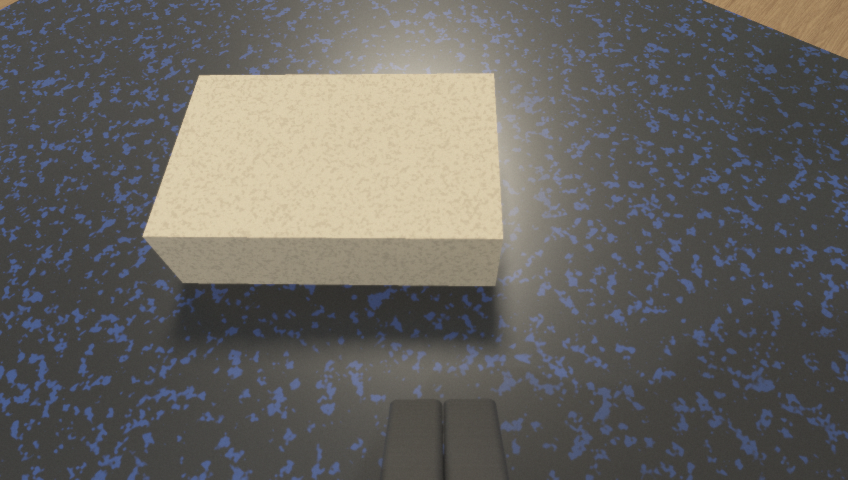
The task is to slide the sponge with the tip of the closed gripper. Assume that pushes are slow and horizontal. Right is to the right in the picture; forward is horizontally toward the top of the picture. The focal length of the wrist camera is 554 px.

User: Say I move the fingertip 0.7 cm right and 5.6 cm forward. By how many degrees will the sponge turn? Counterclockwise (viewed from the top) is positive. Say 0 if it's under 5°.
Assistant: 16
